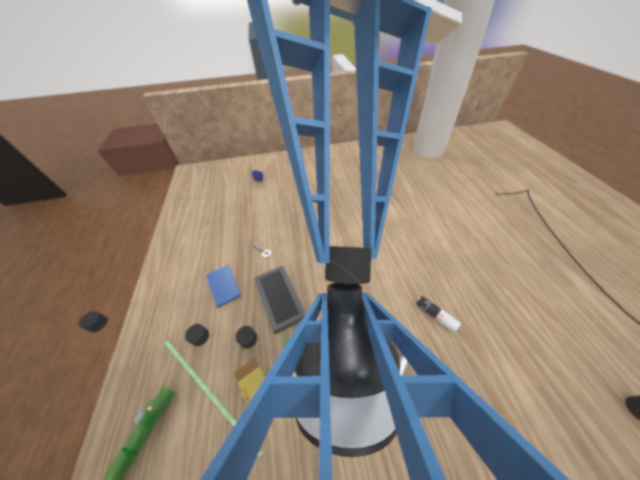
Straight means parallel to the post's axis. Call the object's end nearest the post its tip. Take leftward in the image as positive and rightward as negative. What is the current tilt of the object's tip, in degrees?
3°
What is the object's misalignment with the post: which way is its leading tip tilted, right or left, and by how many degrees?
Left, 3 degrees
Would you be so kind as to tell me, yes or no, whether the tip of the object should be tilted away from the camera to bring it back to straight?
Yes
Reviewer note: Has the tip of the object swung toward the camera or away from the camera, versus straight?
The tip has swung 4° toward the camera.
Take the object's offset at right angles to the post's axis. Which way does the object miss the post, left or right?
right
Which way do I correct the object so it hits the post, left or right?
left
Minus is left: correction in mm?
-1.4 mm
